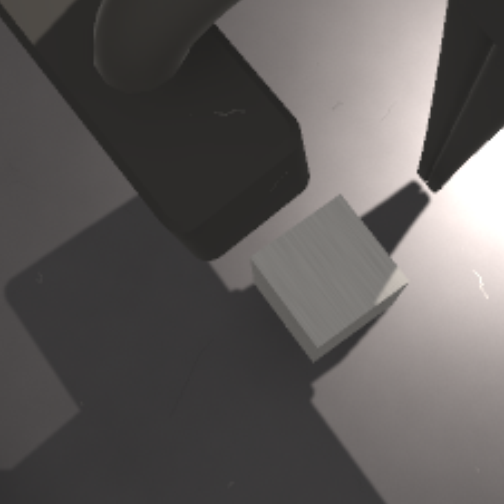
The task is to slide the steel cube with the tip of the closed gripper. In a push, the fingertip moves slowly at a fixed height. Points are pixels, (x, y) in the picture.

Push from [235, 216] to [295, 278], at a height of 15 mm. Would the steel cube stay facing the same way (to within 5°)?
No
